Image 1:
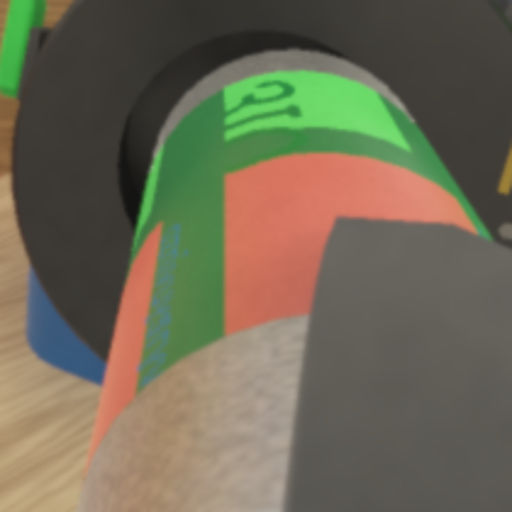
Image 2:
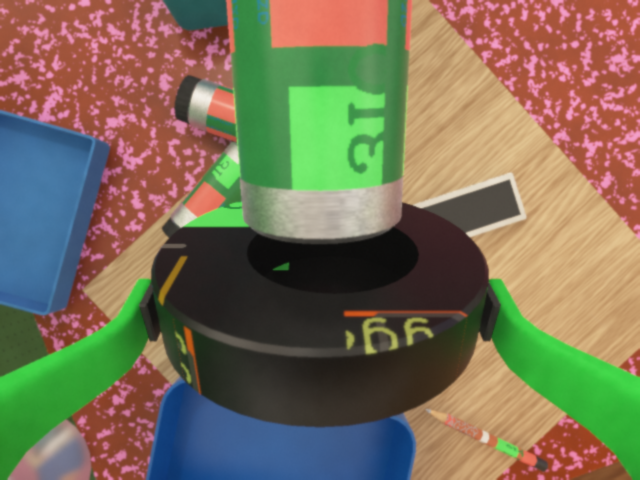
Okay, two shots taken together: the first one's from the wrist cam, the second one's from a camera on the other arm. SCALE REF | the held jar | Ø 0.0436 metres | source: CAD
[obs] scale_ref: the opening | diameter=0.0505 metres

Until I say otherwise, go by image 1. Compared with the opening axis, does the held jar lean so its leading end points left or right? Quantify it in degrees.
right, 2 degrees
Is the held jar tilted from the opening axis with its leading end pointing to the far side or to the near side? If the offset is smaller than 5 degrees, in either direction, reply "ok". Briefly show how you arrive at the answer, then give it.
Leading end at (285, 175)
30 mm back along its center line: (303, 272)
If it were straight, that would be at (307, 246)
The difference has a component of 25.1 px to the far side
At about 7.39 px/mm, that's 25.1 / 7.39 = 3.4 mm
Its back end leans asin(3.4 / 30) = 7° that way, so its leading end points to the near side
Final answer: near side
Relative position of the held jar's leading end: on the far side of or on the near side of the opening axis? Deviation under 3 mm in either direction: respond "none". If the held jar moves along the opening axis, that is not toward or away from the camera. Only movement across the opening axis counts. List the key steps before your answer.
Image 1: leading end at (285, 175), opening at (259, 171)
Image 2: leading end at (322, 220), opening at (332, 247)
Let g be the gap along the axis, d the offset away from image 1's camera, and s the offset to the right in image 1
s ≈ 4.2 mm
In image 1 it looks 1.4 mm out along the axis: 0.3 g + 0.95 d - 0.05 s = 1.4
In image 2 it looks 7.5 mm out along the axis: 0.89 g + 0.4 d - 0.22 s = 7.5
Solving: g = 10.1 mm, d = -1.5 mm
Final answer: none
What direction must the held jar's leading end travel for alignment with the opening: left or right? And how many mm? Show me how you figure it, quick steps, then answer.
Leading end at (285, 175), opening at (259, 171)
Gap along the axis ≈ 10.1 mm
Pushed straight in, it lands at (280, 158)
Its miss has a component of 24.0 px right
Scale that way ≈ 5.68 px/mm
Offset = 24.0 / 5.68 = 4.2 mm
Final answer: left, 4.2 mm
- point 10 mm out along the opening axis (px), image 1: (262, 189)
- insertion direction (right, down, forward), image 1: [0.05, -0.20, 0.98]
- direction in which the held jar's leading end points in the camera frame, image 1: [0.06, -0.32, 0.95]
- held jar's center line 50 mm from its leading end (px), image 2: (319, 23)
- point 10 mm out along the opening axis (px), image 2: (332, 216)
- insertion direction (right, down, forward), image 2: [0.00, 0.90, 0.44]
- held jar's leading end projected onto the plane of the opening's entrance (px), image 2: (321, 252)
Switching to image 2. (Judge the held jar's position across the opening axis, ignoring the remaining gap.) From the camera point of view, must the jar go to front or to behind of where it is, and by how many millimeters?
To behind, 3.3 mm
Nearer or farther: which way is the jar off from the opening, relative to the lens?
Nearer
